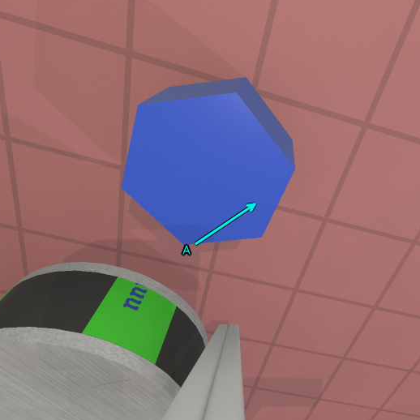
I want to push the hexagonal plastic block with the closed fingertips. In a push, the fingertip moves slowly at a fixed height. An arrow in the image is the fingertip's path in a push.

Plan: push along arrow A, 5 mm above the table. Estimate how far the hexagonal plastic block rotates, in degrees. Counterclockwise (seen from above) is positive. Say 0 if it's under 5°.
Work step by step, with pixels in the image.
The push goes from (195, 243) to (254, 204).
In the image, it goes mostly right.
The center of mass is at (214, 161). Projected to the push's height, it's at (218, 154).
The push's line passes below the center of mass.
Pushing right, below the center of mass, turns it counterclockwise.
Answer: 29
